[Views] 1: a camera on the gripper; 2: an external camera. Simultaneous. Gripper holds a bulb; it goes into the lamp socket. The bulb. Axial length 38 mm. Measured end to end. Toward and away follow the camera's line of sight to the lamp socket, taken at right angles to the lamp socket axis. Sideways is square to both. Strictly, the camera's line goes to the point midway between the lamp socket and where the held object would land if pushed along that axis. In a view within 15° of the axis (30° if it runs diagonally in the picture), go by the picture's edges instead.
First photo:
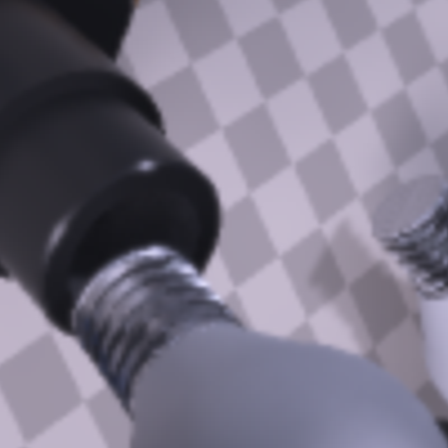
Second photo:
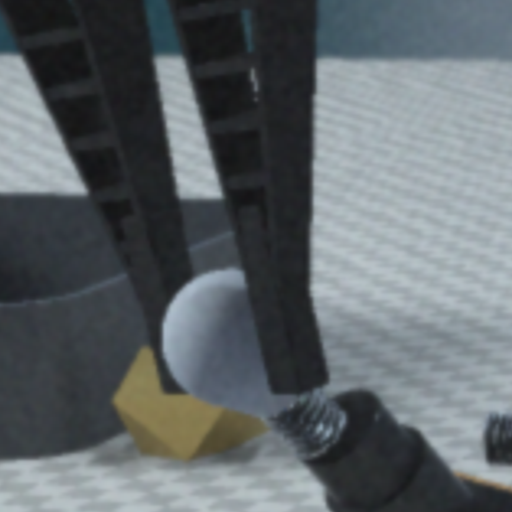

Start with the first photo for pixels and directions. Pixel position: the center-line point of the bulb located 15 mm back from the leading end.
(217, 410)
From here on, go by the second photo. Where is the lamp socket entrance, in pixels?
(336, 426)
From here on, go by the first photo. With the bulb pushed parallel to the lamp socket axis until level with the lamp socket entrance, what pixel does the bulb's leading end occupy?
(123, 290)
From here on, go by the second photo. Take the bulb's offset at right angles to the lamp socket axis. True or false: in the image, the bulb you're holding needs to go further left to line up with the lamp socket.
False
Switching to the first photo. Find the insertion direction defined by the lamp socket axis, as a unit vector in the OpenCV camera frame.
[-0.53, -0.49, 0.69]
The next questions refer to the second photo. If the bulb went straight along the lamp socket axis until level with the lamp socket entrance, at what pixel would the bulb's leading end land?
(326, 441)
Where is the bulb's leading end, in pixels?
(321, 435)
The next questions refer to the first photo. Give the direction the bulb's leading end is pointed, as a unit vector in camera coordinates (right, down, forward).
[-0.46, -0.48, 0.75]
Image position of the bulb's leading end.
(133, 301)
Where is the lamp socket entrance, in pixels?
(135, 255)
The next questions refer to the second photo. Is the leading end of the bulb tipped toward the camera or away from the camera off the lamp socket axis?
Toward
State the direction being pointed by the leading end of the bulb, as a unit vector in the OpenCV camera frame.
[0.60, 0.57, 0.56]
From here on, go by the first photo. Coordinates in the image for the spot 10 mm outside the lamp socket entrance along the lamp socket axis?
(199, 322)
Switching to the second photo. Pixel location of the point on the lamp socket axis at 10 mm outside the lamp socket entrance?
(306, 390)
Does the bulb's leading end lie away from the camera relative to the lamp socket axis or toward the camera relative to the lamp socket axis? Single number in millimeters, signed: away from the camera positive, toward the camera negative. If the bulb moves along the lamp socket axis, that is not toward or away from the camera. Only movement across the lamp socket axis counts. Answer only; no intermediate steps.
-2
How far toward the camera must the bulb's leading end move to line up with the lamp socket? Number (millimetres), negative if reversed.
-2
